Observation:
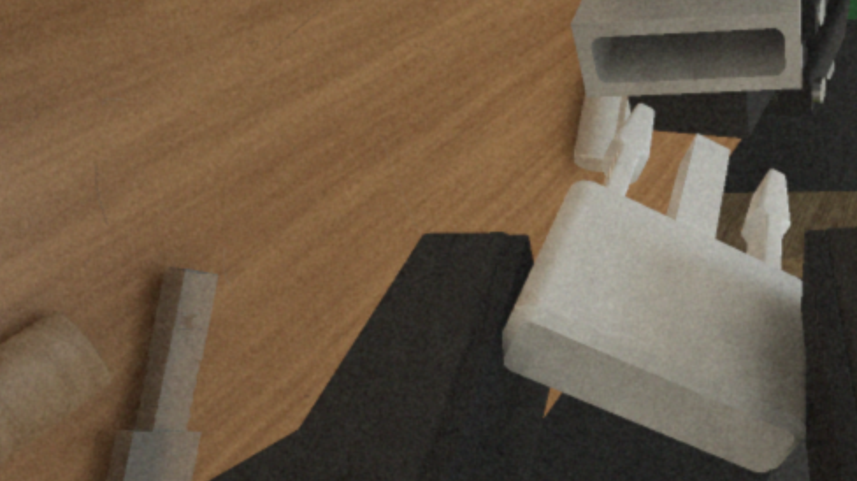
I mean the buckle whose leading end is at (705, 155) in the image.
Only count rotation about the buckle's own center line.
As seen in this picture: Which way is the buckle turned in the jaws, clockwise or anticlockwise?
Clockwise

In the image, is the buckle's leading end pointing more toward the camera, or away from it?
Away
